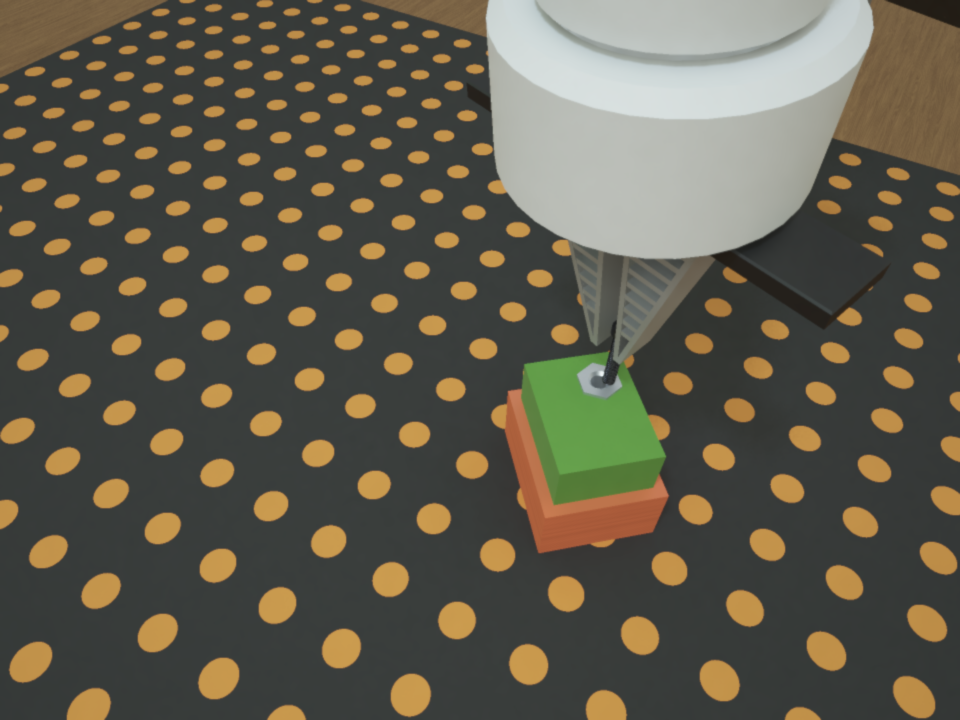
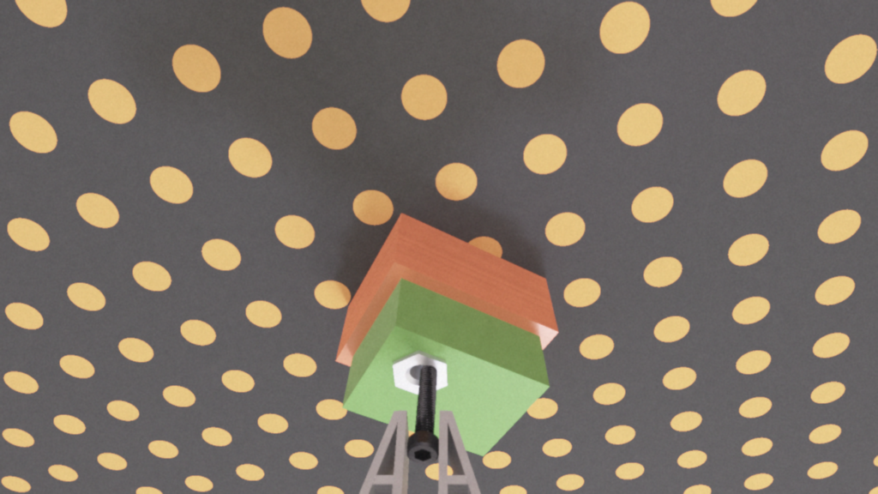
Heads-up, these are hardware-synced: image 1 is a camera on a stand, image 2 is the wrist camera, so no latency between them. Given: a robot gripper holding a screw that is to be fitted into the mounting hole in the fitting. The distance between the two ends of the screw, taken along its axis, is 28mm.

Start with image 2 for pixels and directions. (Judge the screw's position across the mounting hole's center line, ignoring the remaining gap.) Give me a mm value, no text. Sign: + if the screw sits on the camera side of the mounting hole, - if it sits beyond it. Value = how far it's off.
2
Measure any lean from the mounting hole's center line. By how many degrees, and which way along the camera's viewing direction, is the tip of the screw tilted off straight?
4° away from the camera
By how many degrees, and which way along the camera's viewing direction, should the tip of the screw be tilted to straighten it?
4° toward the camera
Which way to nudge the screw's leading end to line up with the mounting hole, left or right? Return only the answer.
left
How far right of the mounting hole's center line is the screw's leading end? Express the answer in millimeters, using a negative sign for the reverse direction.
2
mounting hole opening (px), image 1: (599,380)
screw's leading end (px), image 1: (608,380)
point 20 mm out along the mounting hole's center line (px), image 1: (608,343)
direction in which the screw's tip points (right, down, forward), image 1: [-0.06, 0.69, 0.72]
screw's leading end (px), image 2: (428,371)
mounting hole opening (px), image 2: (420,375)
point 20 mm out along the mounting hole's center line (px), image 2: (416,435)
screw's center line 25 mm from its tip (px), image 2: (423,444)
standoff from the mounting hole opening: 0 mm
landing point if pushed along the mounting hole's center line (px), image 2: (429,370)
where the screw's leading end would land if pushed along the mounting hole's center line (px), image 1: (608,381)
